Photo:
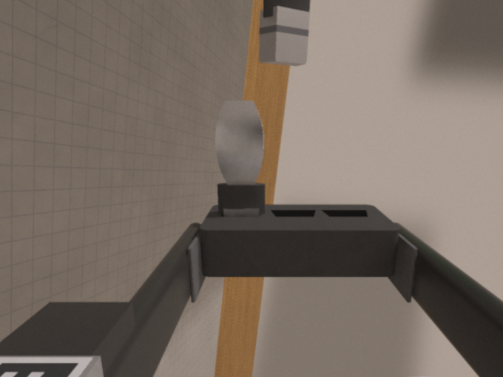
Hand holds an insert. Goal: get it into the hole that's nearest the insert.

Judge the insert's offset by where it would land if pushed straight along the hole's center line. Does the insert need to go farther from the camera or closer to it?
Closer to the camera, by 4.6 mm.

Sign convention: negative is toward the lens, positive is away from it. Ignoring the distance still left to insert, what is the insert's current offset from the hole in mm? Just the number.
4.6

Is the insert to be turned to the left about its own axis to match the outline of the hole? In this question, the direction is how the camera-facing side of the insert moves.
yes

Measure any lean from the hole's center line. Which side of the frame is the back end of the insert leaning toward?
Right

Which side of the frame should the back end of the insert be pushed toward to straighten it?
Left

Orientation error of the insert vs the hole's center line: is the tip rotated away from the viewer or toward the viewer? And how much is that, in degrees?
away, 1.7 deg

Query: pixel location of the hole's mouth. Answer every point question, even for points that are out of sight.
(293, 213)

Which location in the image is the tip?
(284, 63)

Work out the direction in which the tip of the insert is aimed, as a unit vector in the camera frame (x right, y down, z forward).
[-0.03, 0.95, 0.32]

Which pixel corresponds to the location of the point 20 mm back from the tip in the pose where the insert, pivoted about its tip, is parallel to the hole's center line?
(285, 7)

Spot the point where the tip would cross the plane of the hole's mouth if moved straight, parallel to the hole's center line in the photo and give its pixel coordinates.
(282, 210)
